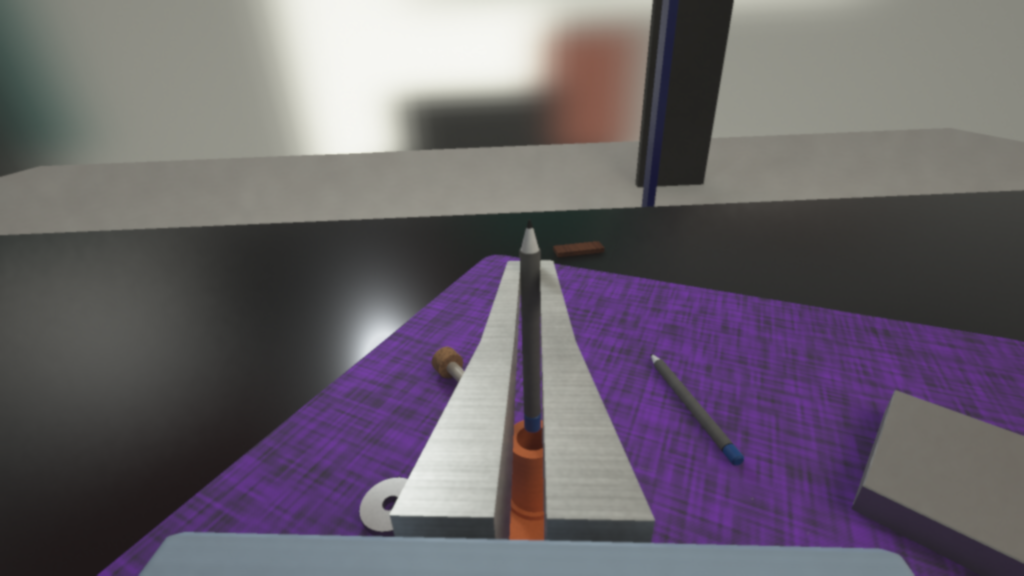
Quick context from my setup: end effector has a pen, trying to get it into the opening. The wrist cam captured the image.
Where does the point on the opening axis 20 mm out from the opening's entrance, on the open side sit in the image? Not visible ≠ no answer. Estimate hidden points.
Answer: (532, 402)
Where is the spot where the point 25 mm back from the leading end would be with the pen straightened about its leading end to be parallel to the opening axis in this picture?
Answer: (531, 383)
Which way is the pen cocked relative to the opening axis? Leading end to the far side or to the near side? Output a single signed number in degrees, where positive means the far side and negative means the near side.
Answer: 0
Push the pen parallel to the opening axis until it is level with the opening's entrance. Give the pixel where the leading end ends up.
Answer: (532, 433)
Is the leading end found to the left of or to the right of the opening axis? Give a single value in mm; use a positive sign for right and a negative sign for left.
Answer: 0.0
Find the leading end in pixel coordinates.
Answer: (532, 428)
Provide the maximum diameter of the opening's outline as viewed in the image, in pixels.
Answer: 33
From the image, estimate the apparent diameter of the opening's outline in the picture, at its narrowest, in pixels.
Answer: 25
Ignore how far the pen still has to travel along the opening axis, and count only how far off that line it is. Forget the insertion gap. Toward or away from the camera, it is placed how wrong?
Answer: Too far away from the camera
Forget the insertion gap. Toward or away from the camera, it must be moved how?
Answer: Toward the camera
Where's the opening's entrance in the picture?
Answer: (532, 437)
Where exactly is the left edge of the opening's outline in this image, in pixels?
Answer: (516, 437)
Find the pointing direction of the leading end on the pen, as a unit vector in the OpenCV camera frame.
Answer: [0.03, 0.88, 0.48]
